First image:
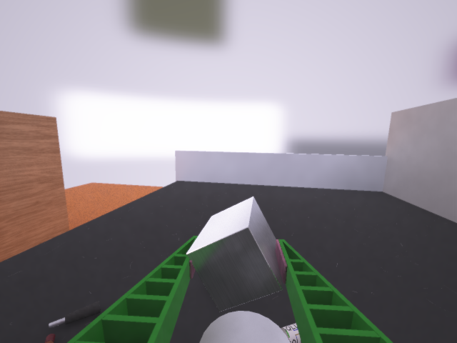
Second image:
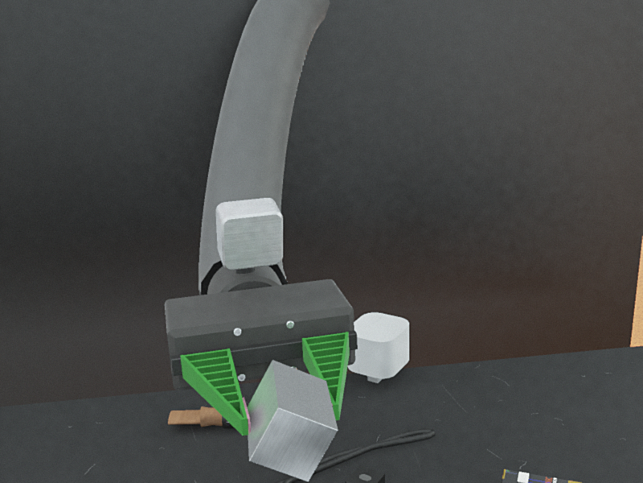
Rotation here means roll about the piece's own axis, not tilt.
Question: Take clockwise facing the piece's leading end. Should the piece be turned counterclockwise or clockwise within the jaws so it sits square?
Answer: counterclockwise
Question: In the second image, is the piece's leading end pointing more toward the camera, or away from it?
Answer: toward
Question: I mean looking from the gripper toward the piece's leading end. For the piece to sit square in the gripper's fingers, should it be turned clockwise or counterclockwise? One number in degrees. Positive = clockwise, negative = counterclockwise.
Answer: 29
